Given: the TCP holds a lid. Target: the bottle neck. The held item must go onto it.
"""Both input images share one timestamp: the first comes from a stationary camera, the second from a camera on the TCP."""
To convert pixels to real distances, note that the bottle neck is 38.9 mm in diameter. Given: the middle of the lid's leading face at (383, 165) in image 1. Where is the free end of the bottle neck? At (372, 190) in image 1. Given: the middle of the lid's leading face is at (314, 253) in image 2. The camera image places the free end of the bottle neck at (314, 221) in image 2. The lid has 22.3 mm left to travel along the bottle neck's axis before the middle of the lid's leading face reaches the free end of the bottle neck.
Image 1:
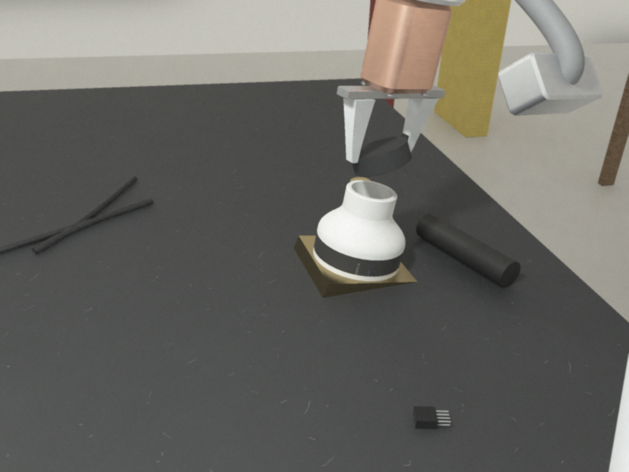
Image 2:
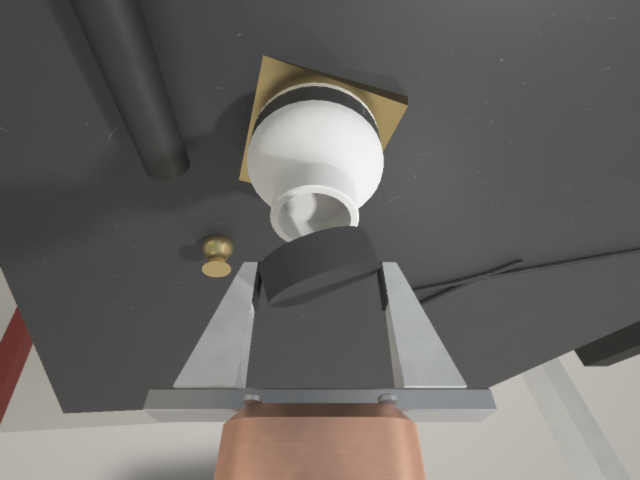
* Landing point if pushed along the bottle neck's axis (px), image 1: (376, 192)
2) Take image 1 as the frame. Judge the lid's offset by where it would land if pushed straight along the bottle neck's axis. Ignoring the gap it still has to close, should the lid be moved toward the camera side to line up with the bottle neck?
No
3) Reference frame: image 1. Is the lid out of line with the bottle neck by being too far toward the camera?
Yes
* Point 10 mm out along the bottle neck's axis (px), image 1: (375, 177)
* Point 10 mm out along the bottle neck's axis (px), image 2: (314, 238)
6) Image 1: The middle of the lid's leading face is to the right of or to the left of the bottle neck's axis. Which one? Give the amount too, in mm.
Right, 3.5 mm
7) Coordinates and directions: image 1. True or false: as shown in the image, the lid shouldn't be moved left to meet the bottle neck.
False
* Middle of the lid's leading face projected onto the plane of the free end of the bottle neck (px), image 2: (314, 212)
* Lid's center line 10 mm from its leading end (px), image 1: (379, 152)
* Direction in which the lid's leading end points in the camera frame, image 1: [0.30, 0.89, 0.35]
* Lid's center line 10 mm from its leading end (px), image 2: (322, 277)
